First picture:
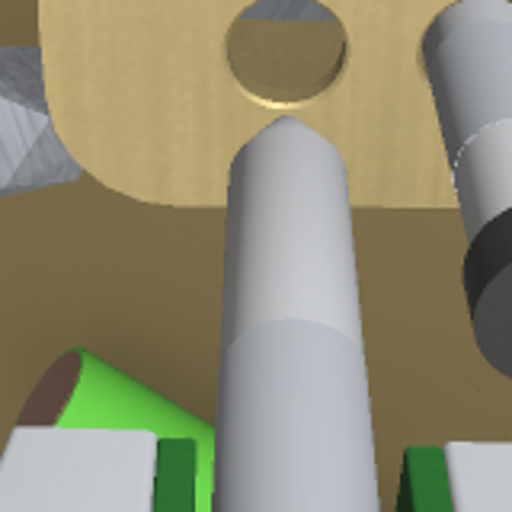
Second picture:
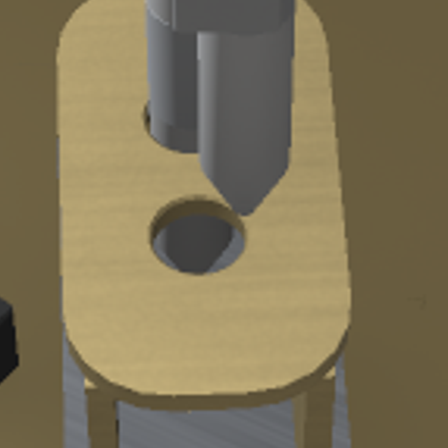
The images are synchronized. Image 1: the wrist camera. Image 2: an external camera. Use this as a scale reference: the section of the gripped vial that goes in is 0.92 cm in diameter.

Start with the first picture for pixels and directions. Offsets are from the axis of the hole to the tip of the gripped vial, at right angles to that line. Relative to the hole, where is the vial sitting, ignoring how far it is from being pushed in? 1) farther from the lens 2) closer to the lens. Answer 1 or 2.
1

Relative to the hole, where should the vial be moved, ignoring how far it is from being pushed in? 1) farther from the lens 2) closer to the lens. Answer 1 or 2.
2

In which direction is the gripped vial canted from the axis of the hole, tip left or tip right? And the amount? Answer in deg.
0.4° right

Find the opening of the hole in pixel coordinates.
[286, 52]

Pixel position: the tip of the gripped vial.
[286, 127]

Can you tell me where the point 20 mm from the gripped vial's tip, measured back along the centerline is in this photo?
[289, 267]

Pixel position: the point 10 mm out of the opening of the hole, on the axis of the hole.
[288, 110]

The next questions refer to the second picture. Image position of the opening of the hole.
[198, 234]

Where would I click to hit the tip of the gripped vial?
[244, 207]

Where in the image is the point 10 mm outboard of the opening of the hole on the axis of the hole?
[198, 174]

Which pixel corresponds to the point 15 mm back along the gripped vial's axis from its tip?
[245, 114]

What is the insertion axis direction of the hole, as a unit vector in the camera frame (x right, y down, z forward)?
[0.06, 0.53, 0.84]

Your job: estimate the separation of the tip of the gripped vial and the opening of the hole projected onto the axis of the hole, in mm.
4.2

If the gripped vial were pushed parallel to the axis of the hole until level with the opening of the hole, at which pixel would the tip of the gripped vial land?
[243, 232]

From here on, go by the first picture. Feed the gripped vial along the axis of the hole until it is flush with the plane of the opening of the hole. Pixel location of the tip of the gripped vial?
[285, 102]
